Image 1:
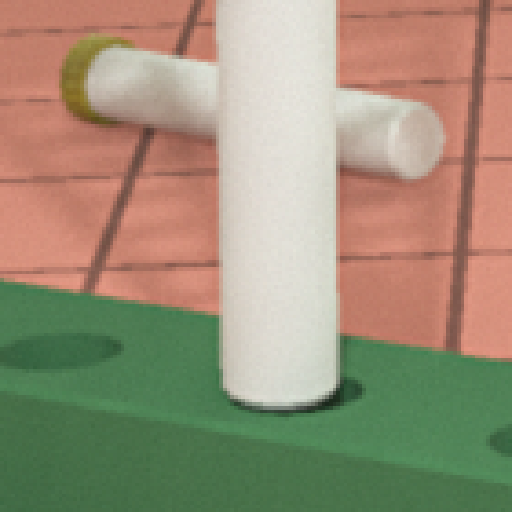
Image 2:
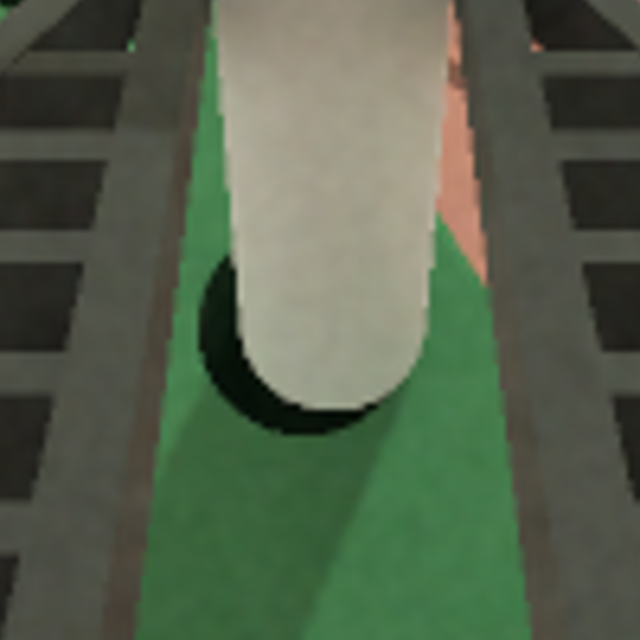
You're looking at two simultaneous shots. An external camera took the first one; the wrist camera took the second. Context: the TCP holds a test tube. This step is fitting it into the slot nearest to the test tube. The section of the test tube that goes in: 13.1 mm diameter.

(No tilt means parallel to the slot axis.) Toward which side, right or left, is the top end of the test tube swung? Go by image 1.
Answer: right
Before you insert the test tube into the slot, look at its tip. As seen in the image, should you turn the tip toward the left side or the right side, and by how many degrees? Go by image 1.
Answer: The right side, 3 degrees
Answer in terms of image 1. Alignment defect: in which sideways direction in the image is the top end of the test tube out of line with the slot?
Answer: Right
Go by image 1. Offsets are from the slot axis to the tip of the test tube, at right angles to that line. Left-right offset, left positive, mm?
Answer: 1.9 mm
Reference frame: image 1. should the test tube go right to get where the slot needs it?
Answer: yes
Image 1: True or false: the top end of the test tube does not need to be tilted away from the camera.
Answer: False
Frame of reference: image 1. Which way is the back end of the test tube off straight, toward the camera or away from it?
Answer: Toward the camera, by 5°.
